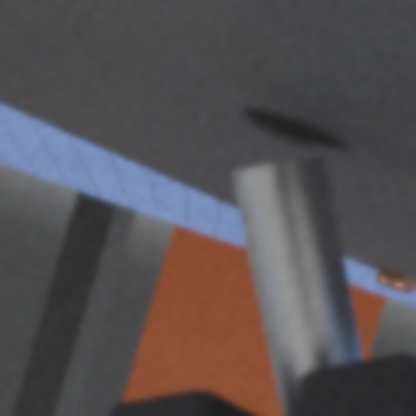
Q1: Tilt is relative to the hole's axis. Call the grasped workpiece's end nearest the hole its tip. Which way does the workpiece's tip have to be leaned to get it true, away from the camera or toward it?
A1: Away
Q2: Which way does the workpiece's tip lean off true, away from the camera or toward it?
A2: Toward
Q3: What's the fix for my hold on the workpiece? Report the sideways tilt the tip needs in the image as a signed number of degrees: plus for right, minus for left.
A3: 28.6°
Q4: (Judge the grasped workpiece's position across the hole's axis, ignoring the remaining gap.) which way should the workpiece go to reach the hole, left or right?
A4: right
